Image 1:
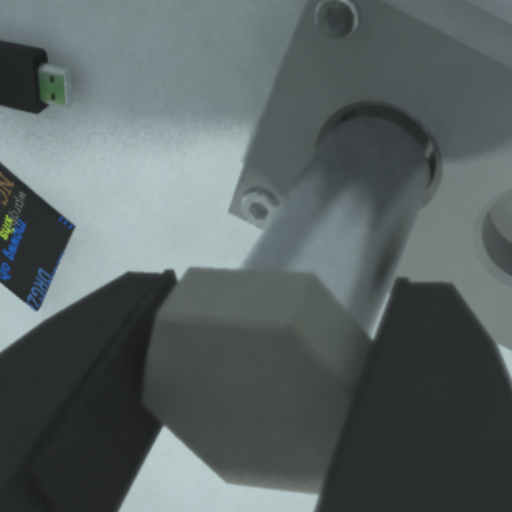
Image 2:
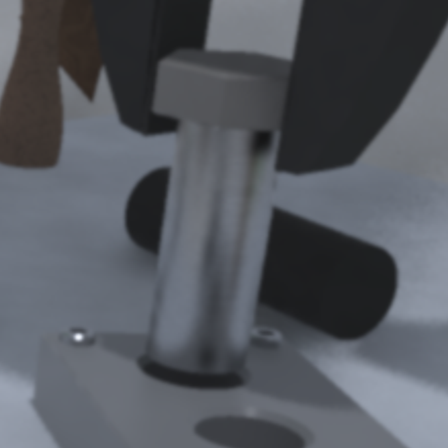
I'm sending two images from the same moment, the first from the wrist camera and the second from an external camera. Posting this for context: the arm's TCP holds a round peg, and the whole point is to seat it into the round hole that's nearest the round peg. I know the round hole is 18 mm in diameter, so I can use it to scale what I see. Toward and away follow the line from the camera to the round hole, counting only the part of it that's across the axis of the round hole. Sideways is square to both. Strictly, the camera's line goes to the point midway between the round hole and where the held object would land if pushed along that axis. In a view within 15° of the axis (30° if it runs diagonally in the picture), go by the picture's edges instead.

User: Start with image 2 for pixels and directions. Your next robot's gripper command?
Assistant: It's lined up and straight, so slide it straight in.
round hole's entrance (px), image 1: [377, 162]
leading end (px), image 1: [373, 170]
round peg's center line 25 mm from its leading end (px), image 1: [323, 265]
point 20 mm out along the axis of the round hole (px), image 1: [340, 232]
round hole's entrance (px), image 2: [193, 369]
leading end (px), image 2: [195, 355]
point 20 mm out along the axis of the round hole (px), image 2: [210, 261]
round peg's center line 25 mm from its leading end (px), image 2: [217, 218]
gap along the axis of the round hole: 2.5 mm
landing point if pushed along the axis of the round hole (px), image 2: [193, 369]
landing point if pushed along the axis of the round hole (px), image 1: [377, 162]
